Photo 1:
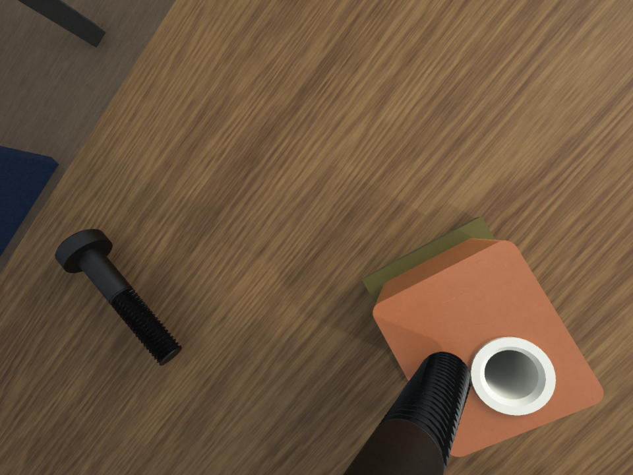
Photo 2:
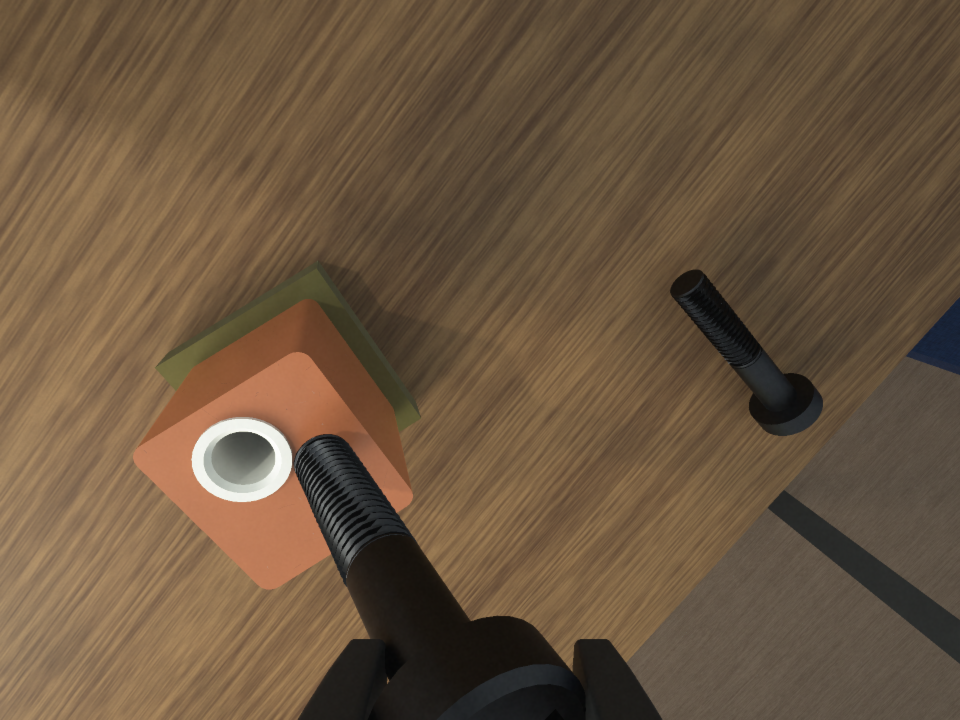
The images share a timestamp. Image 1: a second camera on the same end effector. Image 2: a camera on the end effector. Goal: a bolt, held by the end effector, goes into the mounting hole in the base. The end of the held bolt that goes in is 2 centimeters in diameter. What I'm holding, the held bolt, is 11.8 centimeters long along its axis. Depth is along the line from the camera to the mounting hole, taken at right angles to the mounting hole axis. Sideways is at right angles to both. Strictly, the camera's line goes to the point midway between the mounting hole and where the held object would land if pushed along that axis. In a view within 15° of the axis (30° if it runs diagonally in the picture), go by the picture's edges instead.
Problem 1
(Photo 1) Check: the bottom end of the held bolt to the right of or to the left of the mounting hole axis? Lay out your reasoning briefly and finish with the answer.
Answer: Tip at [445, 374], mounting hole at [512, 376]
Gap along the axis ≈ 4.7 mm
Pushed straight in, it lands at [444, 370]
Its miss has a component of 57.6 px to the left
Scale that way ≈ 2.5 px/mm
Offset = 57.6 / 2.5 = 23.0 mm
Final answer: left

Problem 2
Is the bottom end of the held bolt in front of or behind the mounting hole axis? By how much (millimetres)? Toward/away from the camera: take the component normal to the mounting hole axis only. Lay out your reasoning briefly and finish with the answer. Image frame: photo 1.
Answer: Photo 1: tip at [445, 374], mounting hole at [512, 376]
Photo 2: tip at [323, 459], mounting hole at [243, 461]
Let g be the gap along the axis, d the offset away from photo 1's camera, and s the offset to the right in photo 1
s ≈ -23.1 mm
In photo 1 it looks -12.3 mm out along the axis: 0.4 g + 0.9 d + 0.15 s = -12.3
In photo 2 it looks -6.0 mm out along the axis: 0.5 g - 0.57 d + 0.66 s = -6.0
Solving: g = 4.8 mm, d = -12.0 mm
Final answer: 12.0 mm in front

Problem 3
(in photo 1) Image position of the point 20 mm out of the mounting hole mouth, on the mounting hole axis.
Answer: [528, 397]

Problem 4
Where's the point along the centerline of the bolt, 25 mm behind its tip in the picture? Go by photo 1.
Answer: [433, 399]

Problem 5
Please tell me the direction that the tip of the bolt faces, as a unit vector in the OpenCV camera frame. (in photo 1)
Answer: [0.48, -0.02, 0.88]

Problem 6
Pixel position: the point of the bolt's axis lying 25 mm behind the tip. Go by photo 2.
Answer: [343, 495]

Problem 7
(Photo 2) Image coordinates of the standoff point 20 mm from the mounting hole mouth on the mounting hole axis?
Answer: [232, 494]

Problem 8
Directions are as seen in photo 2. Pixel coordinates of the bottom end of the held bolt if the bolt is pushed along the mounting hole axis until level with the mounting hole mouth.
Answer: [323, 452]
